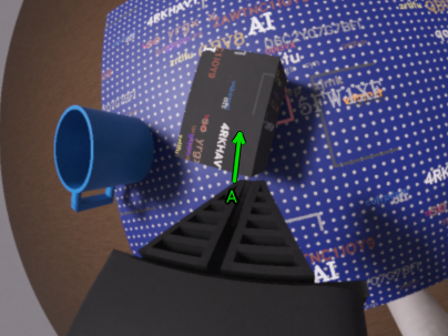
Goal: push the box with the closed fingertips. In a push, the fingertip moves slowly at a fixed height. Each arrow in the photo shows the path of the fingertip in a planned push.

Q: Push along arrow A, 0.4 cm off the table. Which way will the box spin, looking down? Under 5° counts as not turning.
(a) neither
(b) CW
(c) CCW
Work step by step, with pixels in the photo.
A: The push goes from (234, 181) to (239, 133).
In the photo, it goes mostly up.
The center of mass is at (235, 112). Projected to the push's height, it's at (243, 116).
The push's line passes through the center of mass.
Pushing up, through the center of mass, slides it with almost no turn.
Answer: a
